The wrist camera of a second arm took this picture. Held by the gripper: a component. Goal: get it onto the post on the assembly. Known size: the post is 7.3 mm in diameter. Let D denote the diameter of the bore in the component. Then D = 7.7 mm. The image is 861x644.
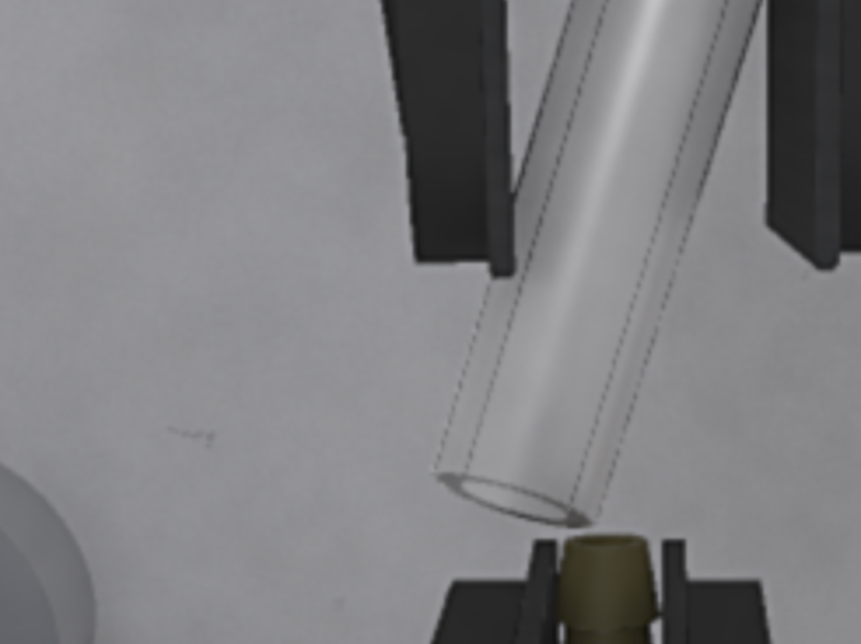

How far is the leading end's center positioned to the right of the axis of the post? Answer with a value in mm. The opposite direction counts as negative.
-6.1
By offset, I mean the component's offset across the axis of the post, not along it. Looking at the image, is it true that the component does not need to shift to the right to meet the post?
No
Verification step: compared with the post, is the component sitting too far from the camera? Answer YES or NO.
YES
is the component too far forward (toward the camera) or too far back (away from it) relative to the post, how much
too far back, 5.1 mm
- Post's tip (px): (605, 540)
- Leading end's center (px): (514, 500)
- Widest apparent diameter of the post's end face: 85 px
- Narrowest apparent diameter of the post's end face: 16 px
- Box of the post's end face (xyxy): [563, 532, 648, 549]
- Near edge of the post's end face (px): (606, 549)
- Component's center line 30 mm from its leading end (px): (645, 69)
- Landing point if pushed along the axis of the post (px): (515, 529)
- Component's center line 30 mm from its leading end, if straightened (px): (500, 47)
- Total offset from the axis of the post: 7.9 mm
